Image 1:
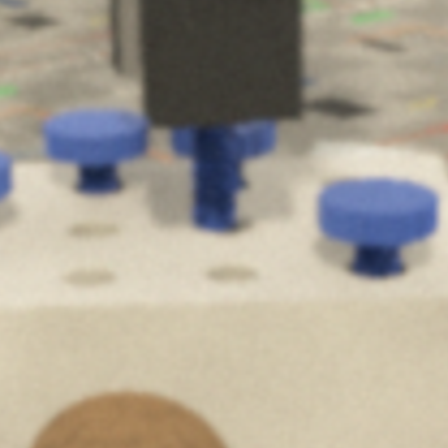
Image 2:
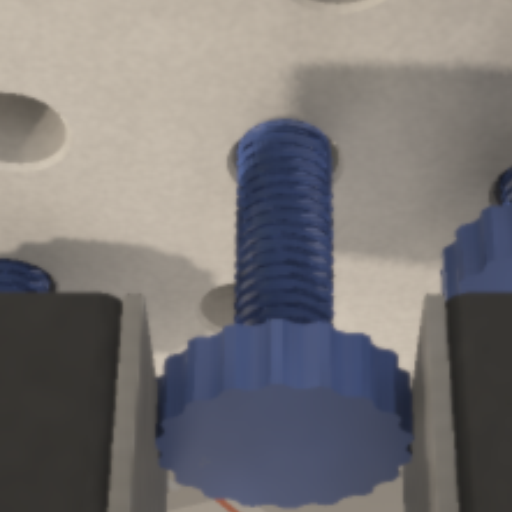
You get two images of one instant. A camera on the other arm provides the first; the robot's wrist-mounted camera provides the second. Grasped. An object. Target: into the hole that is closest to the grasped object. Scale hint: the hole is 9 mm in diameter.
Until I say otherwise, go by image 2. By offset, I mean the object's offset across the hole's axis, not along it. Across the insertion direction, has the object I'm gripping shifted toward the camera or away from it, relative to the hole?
It has shifted toward the camera.
